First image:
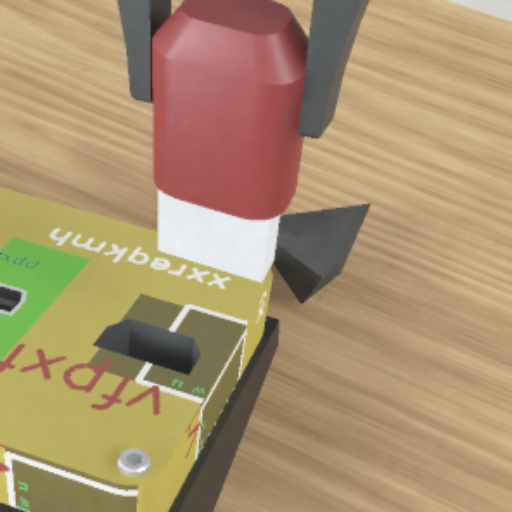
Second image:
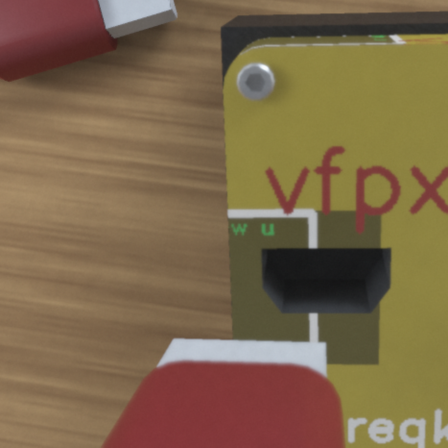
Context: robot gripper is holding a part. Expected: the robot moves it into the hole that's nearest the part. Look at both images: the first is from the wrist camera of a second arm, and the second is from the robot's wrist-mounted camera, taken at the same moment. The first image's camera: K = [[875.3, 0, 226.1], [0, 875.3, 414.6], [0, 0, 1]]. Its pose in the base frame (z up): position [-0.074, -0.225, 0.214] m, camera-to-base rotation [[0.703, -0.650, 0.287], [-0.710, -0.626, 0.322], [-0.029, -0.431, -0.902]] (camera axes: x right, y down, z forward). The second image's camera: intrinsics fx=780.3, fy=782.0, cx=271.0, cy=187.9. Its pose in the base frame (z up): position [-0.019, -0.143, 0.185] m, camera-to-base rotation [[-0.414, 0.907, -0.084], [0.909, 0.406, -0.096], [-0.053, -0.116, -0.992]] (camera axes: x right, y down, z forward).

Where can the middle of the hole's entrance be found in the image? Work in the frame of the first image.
[151, 343]
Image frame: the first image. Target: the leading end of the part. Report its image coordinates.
[220, 248]
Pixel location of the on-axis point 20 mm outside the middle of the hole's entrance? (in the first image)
[155, 267]
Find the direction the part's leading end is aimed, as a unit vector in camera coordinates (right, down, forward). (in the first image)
[-0.06, 0.61, 0.79]
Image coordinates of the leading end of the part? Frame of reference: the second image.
[249, 380]
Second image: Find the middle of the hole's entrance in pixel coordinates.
[326, 281]
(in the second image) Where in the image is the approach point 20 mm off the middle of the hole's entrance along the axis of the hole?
[328, 332]
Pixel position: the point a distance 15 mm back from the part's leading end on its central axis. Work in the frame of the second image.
[238, 422]
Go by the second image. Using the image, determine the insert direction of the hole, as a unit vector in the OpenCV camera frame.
[0.05, -0.27, 0.96]
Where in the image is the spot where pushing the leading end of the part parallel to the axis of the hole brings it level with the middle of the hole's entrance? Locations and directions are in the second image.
[259, 307]
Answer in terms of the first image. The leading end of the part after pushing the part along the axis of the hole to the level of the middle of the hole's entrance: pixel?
[209, 346]
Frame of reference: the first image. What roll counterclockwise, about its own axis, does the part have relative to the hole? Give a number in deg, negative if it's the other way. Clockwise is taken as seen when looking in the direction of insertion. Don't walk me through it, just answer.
-1
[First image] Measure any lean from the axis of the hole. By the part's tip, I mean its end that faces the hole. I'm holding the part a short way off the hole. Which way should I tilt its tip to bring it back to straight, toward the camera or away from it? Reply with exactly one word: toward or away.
toward
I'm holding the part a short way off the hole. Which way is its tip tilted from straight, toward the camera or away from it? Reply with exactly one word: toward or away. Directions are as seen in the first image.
away
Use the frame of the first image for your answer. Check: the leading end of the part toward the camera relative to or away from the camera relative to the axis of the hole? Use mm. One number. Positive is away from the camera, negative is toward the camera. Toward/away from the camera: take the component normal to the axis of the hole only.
+1.0
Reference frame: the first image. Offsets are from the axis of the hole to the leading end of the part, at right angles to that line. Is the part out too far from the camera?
Yes
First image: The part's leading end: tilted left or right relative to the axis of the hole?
Right
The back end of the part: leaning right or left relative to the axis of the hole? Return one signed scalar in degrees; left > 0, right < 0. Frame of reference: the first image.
+2
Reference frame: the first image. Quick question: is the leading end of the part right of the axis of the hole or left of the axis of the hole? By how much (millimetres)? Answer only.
12.7 mm right
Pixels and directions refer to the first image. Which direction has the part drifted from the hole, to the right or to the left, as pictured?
It has drifted to the right.
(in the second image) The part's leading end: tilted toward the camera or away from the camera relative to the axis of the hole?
Away
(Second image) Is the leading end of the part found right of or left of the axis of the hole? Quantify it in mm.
11.4 mm left
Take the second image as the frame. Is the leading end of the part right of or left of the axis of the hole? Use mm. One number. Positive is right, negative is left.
-11.4
